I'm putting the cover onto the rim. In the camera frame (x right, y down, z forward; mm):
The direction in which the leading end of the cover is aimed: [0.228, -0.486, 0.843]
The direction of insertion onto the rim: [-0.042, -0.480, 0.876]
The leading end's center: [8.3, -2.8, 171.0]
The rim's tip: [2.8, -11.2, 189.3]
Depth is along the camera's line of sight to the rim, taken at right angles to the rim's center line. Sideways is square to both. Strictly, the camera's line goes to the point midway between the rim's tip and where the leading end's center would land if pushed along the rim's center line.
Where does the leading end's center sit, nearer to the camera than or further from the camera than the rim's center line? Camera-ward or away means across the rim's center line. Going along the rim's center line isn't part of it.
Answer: nearer

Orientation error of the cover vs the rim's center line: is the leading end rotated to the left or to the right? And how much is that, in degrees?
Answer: right, 16°

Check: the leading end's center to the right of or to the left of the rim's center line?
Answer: right
